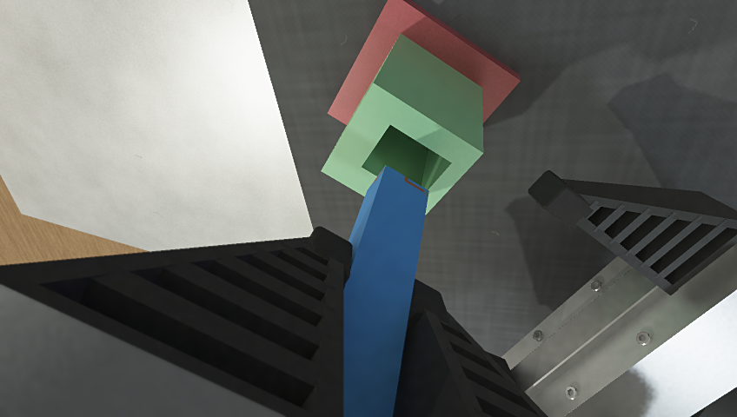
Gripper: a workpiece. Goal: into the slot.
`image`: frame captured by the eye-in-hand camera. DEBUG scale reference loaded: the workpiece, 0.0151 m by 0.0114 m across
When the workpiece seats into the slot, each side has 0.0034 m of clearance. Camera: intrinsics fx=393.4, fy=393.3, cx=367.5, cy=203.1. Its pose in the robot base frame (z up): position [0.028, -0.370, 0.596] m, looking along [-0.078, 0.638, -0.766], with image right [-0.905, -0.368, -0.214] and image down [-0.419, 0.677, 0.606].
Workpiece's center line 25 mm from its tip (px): (382, 246)
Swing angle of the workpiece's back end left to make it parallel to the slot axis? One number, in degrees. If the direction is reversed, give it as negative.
0
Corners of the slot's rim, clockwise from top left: (390, 124), (451, 163), (418, 201), (361, 167)
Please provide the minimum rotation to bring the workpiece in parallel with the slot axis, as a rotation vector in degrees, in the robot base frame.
[0, 0, 0]
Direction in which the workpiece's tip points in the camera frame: [0.21, -0.61, 0.76]
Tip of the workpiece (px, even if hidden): (397, 189)
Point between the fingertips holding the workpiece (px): (368, 280)
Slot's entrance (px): (405, 165)
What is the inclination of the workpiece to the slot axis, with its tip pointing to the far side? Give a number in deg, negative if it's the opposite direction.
0
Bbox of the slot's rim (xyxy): [361, 124, 451, 201]
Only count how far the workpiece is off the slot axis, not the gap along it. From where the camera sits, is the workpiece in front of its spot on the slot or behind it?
behind
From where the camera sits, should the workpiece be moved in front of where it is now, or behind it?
in front
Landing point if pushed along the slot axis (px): (401, 175)
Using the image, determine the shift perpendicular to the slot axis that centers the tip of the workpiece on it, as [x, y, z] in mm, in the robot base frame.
[0.7, -4.1, 0.0]
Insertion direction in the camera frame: [0.21, -0.61, 0.77]
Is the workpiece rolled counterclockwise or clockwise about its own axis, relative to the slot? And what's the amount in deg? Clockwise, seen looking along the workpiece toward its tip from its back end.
0°
